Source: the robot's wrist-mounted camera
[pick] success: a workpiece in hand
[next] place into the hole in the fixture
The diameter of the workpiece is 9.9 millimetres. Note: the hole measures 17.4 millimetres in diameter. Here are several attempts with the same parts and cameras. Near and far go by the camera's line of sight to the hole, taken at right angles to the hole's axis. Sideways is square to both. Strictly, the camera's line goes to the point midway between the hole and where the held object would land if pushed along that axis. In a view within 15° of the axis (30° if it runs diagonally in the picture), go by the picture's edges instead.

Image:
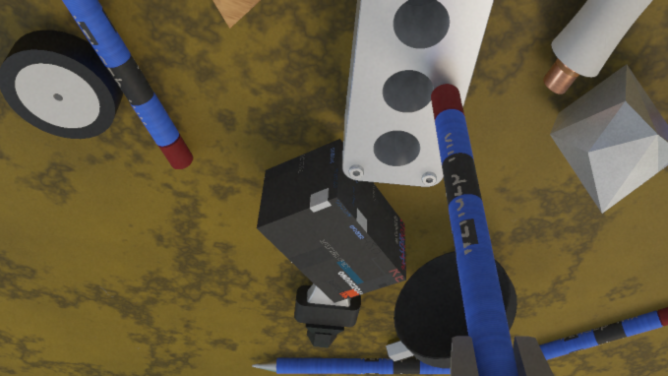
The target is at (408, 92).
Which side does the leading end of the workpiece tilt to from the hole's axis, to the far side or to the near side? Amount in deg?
0°
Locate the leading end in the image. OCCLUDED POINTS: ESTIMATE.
(445, 94)

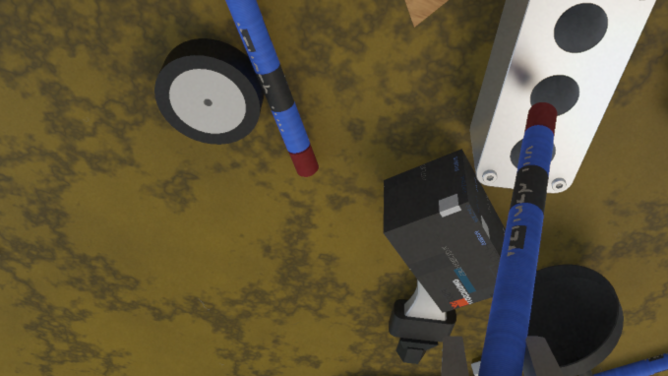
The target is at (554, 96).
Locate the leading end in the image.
(542, 113)
